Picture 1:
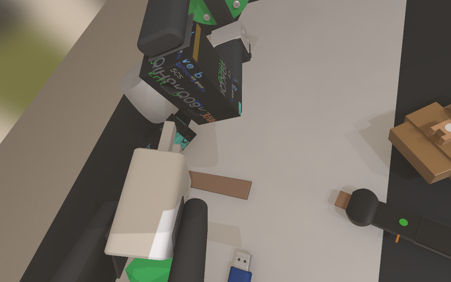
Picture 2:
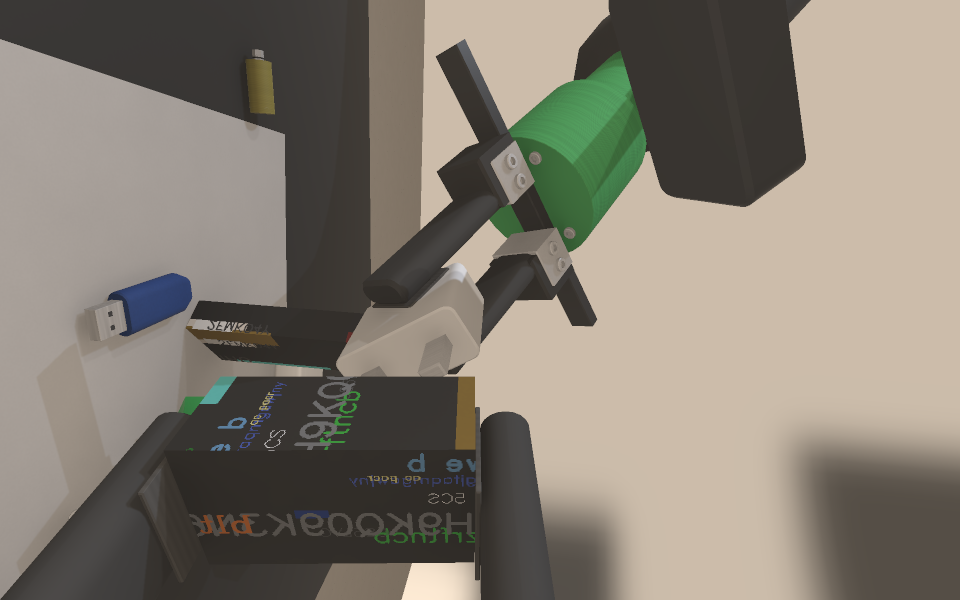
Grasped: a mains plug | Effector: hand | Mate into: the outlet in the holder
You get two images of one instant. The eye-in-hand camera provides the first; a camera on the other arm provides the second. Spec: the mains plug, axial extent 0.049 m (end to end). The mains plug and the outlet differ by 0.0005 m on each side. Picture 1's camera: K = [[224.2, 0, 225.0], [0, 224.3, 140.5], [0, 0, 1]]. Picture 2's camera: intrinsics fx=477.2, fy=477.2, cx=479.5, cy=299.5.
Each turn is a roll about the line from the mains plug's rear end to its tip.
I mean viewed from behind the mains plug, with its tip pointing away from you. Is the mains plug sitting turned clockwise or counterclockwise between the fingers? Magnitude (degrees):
Clockwise, 1.9°
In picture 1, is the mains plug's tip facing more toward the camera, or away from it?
Away
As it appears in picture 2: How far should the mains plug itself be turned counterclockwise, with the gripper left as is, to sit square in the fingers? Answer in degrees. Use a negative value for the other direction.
-1.9
